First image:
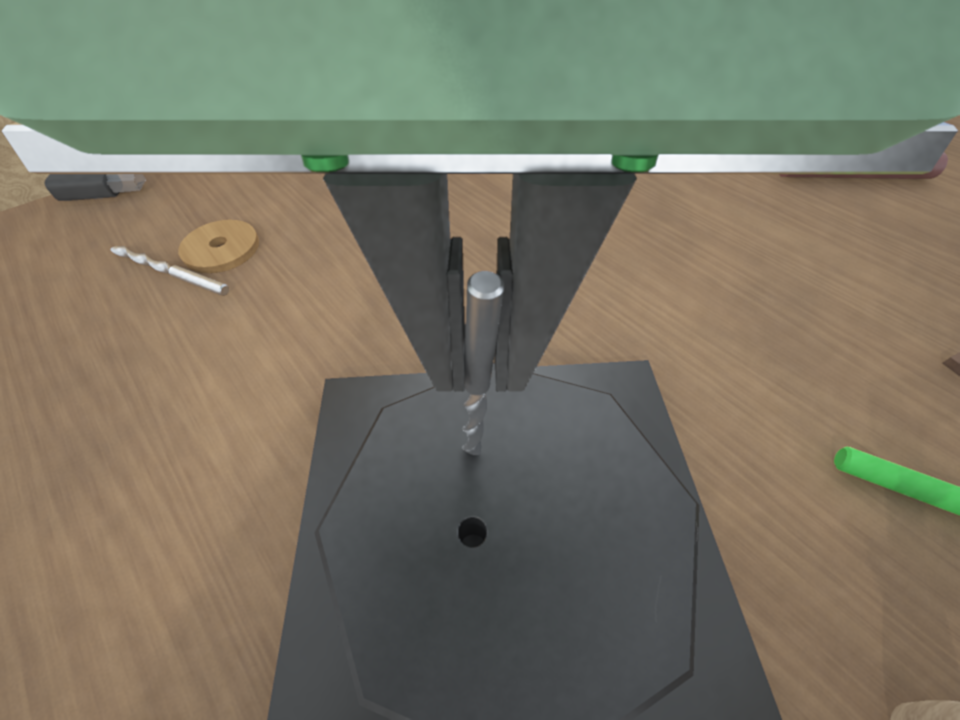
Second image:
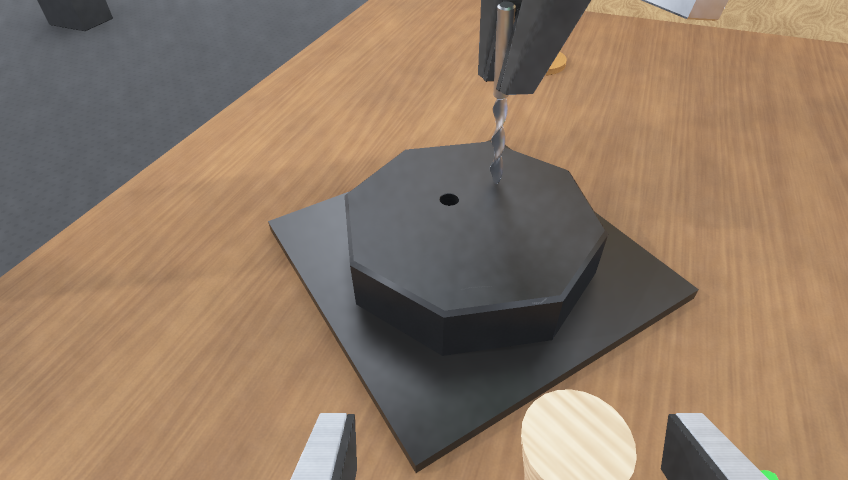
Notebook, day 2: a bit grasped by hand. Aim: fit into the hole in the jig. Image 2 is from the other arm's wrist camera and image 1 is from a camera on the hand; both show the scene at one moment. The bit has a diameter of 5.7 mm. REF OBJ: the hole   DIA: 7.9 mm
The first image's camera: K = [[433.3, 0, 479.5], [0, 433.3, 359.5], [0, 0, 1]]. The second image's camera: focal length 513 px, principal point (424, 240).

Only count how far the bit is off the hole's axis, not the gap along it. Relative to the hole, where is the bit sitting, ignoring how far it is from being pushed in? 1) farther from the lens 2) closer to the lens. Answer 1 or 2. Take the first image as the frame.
1

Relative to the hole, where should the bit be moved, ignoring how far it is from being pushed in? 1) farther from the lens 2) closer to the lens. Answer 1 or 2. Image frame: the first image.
2

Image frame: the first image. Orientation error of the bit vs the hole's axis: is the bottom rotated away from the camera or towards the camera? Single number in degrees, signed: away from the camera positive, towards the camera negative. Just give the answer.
+4.7

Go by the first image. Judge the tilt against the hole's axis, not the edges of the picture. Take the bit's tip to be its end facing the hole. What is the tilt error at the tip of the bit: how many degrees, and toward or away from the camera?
4.7° away from the camera

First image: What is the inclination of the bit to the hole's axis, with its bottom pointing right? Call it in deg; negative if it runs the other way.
-2.4
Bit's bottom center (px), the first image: (471, 449)
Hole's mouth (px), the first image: (472, 531)
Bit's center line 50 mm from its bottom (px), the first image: (478, 362)
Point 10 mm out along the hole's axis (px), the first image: (471, 520)
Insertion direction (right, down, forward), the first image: [0.00, 0.59, 0.81]
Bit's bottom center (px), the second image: (495, 179)
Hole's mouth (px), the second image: (449, 199)
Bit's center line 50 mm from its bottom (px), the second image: (502, 72)
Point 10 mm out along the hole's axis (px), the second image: (449, 179)
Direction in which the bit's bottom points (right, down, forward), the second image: [0.06, 0.67, 0.74]
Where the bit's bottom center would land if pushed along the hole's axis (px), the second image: (495, 182)
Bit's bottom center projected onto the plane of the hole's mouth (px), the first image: (471, 452)

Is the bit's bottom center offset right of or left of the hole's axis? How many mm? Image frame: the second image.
Right, 18.7 mm

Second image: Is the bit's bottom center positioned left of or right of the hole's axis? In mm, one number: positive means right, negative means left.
+18.7
